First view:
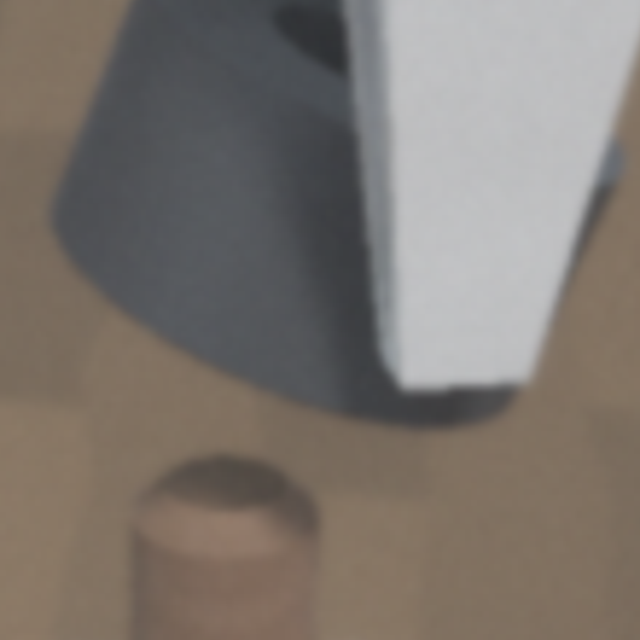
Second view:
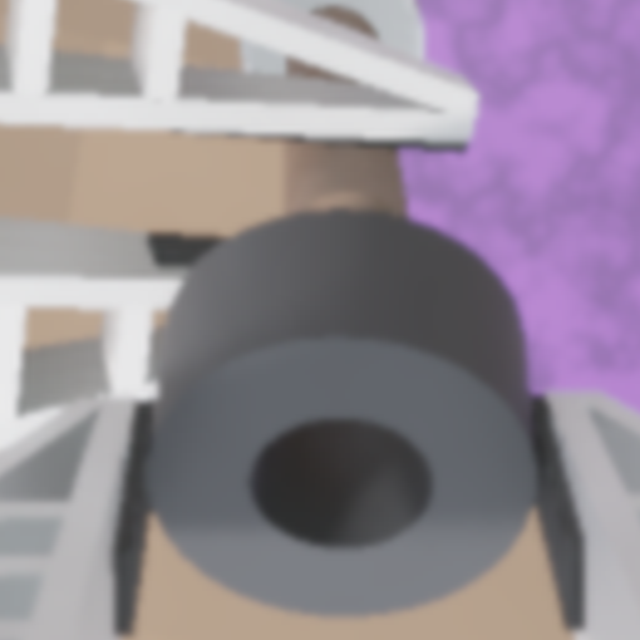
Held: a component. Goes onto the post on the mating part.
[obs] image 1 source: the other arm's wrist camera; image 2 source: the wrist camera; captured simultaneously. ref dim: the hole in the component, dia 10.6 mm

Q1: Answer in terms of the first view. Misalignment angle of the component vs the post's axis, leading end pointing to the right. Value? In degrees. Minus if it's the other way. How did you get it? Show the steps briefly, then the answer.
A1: Leading end at [282, 299]
10 mm back along its center line: [369, 100]
If it were straight, that would be at [286, 86]
The difference has a component of 83.3 px to the right
At about 23.19 px/mm, that's 83.3 / 23.19 = 3.6 mm
Its rear end leans asin(3.6 / 10) = 21° that way, so its leading end points to the left
Answer: -21
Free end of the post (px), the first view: [225, 482]
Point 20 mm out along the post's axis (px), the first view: [229, 70]
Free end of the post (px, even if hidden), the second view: [349, 263]
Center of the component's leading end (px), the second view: [343, 348]
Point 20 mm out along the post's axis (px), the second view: [358, 373]
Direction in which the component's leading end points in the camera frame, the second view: [0.03, -0.61, 0.79]
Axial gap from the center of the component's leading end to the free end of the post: 9.4 mm
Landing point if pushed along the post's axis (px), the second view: [340, 298]
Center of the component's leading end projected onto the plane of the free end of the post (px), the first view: [278, 485]
